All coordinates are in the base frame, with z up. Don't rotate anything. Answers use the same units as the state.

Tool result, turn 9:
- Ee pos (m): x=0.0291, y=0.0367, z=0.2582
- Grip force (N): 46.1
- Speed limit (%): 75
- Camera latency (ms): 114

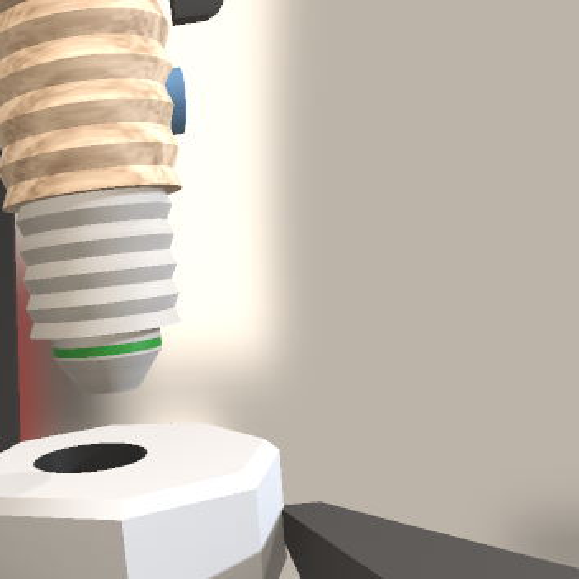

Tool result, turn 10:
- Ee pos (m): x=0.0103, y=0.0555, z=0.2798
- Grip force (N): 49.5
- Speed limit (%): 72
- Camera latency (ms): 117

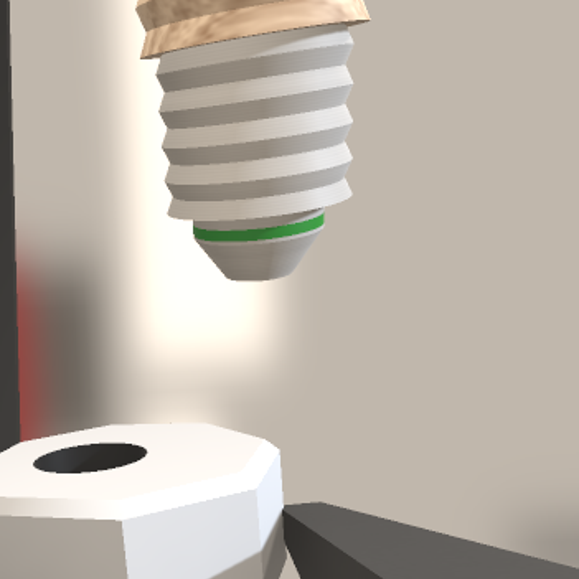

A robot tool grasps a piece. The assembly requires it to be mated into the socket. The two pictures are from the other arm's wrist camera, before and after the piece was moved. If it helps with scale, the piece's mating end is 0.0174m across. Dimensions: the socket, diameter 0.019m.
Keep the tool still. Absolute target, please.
x=0.0103, y=0.0555, z=0.2798
